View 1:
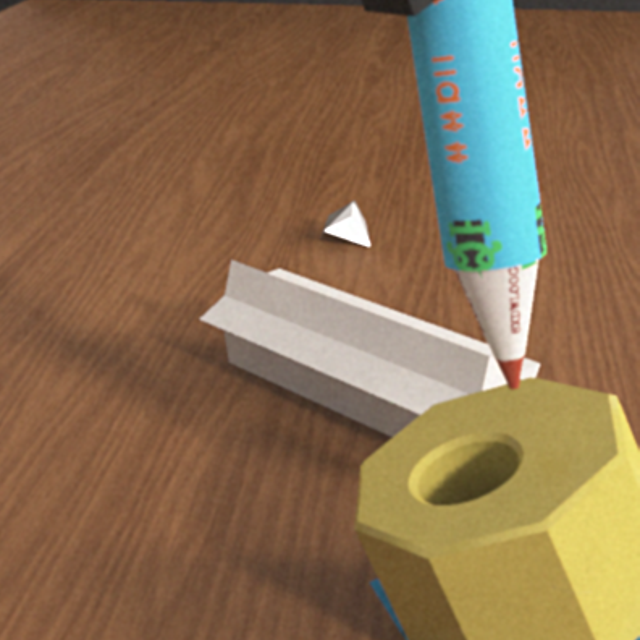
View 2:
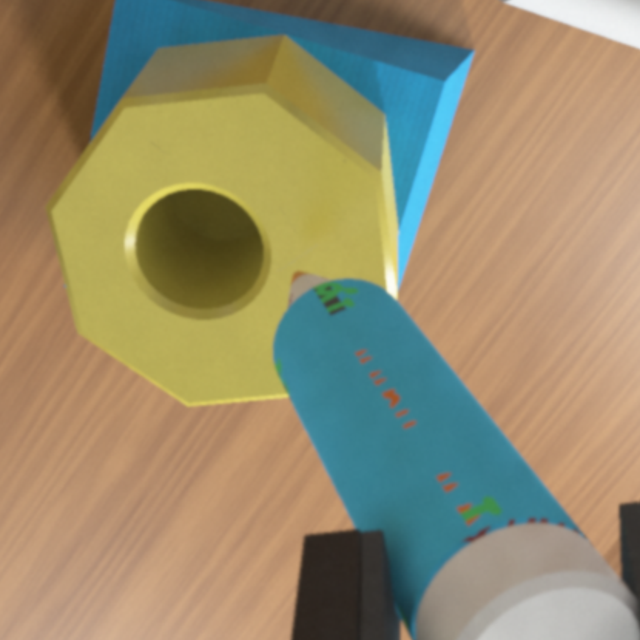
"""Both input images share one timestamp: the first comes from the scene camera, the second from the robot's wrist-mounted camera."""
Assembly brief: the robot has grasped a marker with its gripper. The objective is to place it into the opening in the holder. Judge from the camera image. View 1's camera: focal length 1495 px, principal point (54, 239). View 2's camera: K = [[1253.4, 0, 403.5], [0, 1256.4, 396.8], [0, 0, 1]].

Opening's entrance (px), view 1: (465, 468)
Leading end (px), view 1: (513, 387)
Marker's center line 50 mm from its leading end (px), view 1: (477, 136)
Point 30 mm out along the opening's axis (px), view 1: (407, 340)
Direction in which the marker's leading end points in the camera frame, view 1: [0.19, 0.96, 0.18]
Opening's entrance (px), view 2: (198, 253)
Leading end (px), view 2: (298, 276)
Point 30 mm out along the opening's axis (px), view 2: (166, 337)
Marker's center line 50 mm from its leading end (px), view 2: (393, 425)
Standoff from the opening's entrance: 8.3 mm
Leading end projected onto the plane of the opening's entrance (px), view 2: (302, 255)
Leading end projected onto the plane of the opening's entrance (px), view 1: (528, 422)
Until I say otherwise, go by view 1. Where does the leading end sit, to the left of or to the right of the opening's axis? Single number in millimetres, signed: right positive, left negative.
14.6
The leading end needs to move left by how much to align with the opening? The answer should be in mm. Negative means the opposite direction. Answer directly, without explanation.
14.6
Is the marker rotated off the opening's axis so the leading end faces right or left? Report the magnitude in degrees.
Left, 14°
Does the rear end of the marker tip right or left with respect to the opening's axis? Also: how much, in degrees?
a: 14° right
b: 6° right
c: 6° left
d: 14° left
a
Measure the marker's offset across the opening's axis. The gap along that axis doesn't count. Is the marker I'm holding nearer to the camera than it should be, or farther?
It's farther than it should be.
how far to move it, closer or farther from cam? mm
closer, 7.2 mm
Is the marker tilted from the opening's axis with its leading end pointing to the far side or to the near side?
Near side
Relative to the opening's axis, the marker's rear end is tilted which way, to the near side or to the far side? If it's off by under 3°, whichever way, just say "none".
Far side
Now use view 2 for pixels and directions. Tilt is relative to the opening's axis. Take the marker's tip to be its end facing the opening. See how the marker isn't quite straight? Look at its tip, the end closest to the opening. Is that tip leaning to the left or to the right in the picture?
Left
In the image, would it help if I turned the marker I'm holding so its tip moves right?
Yes
